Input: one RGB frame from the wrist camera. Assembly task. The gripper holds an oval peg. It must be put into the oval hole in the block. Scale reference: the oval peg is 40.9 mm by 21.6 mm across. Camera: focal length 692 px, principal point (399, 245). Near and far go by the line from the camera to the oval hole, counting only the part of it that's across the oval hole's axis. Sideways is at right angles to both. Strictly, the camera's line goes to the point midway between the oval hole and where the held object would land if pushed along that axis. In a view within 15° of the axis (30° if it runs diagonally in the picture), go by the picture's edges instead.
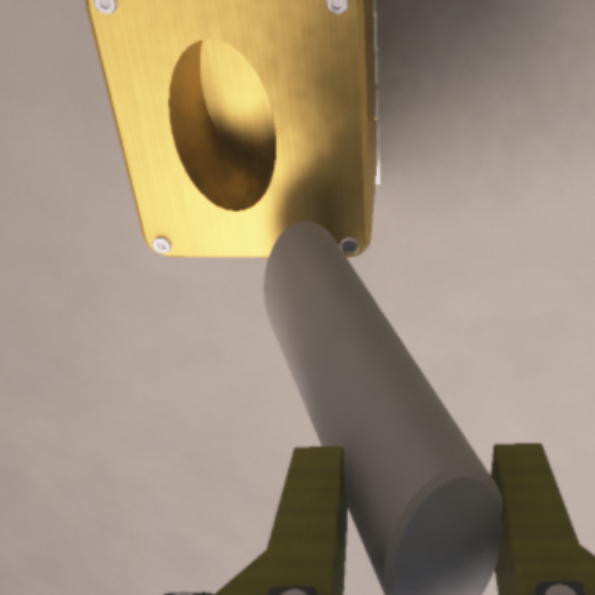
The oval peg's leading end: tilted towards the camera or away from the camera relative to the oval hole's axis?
away
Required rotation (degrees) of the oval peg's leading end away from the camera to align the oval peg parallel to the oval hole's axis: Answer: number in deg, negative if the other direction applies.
-11
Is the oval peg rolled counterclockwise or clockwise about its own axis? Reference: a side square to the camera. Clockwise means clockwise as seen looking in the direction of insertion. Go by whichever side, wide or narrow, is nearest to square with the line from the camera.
clockwise
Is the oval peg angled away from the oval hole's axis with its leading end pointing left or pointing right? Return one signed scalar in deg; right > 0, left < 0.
-21
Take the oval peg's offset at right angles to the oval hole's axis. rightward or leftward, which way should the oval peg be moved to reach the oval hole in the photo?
leftward
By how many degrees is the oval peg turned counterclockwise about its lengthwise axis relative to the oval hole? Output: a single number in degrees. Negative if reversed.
0
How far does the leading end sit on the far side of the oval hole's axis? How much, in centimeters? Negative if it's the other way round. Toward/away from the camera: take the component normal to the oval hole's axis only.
2.82
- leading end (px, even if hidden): (305, 289)
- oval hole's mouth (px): (223, 131)
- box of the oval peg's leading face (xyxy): [267, 223, 342, 349]
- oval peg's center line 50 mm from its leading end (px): (377, 425)
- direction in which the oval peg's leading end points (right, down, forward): [-0.39, -0.48, 0.79]
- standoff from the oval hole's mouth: 1.24 cm
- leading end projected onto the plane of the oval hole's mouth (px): (311, 261)
